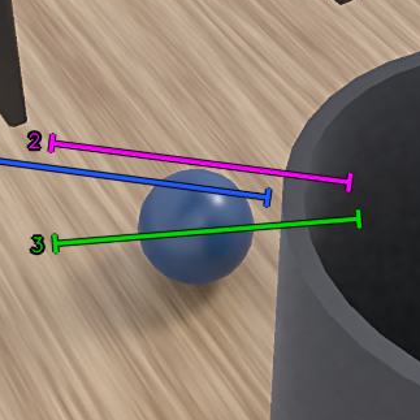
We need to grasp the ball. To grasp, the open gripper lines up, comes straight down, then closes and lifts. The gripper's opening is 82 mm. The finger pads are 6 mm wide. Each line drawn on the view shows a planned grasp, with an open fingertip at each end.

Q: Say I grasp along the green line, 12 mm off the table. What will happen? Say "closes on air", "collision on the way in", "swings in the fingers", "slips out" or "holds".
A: holds
